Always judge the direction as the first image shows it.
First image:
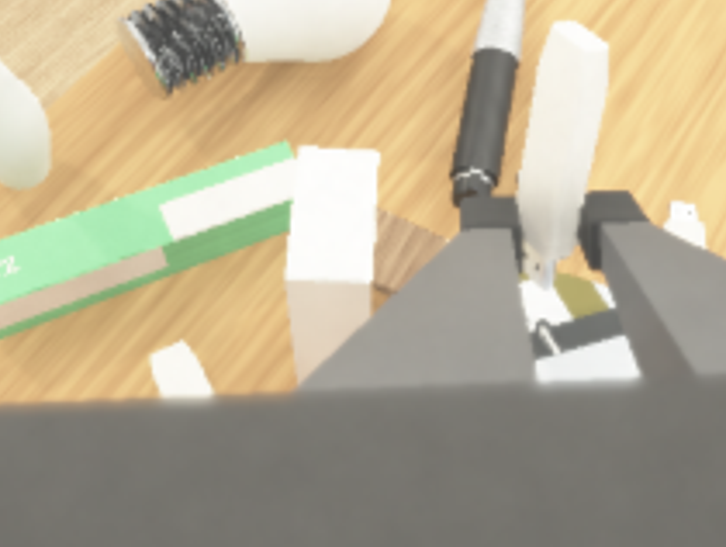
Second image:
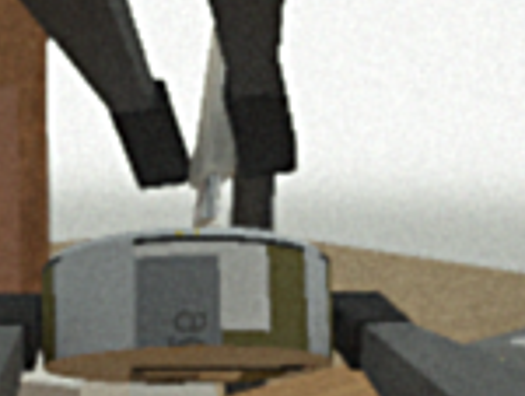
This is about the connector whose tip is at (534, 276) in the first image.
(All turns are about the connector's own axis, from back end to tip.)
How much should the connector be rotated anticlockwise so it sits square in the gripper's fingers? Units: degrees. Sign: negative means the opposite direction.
-28

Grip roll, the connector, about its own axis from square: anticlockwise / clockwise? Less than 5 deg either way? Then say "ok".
anticlockwise
